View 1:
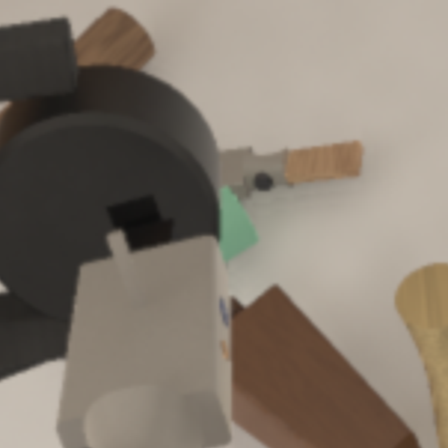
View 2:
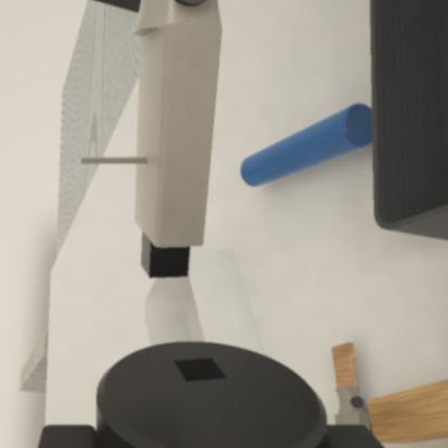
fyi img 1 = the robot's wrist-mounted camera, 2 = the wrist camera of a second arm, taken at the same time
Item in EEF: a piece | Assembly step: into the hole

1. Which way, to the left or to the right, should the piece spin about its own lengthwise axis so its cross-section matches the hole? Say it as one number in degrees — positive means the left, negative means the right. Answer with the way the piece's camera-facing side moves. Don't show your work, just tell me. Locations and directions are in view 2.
-2
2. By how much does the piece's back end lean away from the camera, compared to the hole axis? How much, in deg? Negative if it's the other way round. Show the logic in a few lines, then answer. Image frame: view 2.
Tip at (163, 271)
30 mm back along its center line: (175, 68)
If it were straight, that would be at (175, 68)
The difference has a component of 0.0 px nearer to the camera
At about 0.53 px/mm, that's 0.0 / 0.53 = 0.0 mm
Its back end leans asin(0.0 / 30) = 0° that way
Answer: 0
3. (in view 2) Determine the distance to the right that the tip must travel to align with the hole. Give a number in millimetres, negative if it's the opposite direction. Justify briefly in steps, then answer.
Tip at (163, 271), hole at (199, 369)
Gap along the axis ≈ 15.8 mm
Pushed straight in, it lands at (159, 356)
Its miss has a component of 41.3 px to the left
Scale that way ≈ 5.83 px/mm
Offset = 41.3 / 5.83 = 7.1 mm
Answer: 7.1
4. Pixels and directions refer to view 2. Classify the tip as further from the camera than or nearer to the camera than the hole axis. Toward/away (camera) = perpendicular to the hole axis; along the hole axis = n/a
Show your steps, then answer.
View 2: tip at (163, 271), hole at (199, 369)
View 1: tip at (156, 243), hole at (137, 221)
Let g be the gap along the axis, d the offset away from view 2's camera, and s the offset to the right in view 2
s ≈ -7.1 mm
In view 2 it looks 15.2 mm out along the axis: 0.87 g + 0.49 d + 0.02 s = 15.2
In view 1 it looks 2.7 mm across the axis (right is positive): 1.0 d + 0.08 s = 2.7
Solving: g = 15.8 mm, d = 3.3 mm
Answer: Further
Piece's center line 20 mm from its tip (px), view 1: (149, 344)
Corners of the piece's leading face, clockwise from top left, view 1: (124, 228), (173, 216), (187, 258), (139, 269)
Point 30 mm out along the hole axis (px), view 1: (124, 361)
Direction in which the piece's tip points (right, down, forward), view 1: [0.06, -0.36, 0.93]
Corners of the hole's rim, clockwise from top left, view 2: (173, 360), (211, 357), (227, 378), (186, 381)
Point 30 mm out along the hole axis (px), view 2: (216, 188)
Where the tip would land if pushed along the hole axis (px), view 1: (160, 178)
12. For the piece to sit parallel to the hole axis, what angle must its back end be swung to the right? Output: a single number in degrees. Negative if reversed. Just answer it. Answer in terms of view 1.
0
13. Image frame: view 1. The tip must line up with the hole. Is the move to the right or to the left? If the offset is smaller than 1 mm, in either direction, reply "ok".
Left
